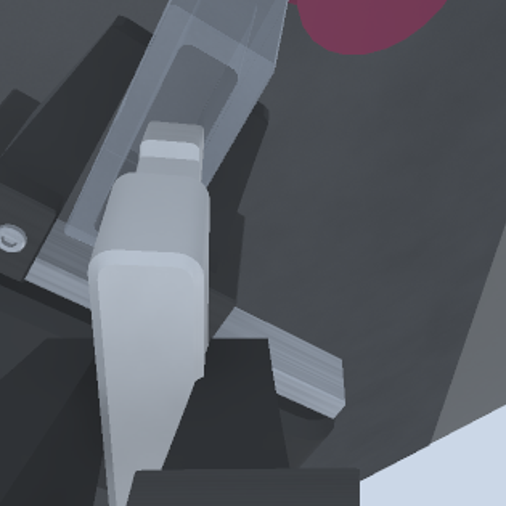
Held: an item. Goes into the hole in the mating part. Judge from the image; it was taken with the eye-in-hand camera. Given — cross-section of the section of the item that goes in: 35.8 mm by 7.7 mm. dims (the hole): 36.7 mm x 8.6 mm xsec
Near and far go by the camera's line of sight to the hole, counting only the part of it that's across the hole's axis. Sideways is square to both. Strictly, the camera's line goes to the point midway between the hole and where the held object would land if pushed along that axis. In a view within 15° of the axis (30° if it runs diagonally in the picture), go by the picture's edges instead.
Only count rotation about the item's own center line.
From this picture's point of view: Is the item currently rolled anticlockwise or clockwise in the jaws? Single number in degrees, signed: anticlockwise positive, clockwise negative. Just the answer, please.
-7

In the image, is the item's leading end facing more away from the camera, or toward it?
Away

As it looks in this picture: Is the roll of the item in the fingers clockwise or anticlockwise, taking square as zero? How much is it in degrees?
Clockwise, 7°

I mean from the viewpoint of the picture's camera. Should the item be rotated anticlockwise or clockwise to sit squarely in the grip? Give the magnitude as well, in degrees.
Anticlockwise, 7°
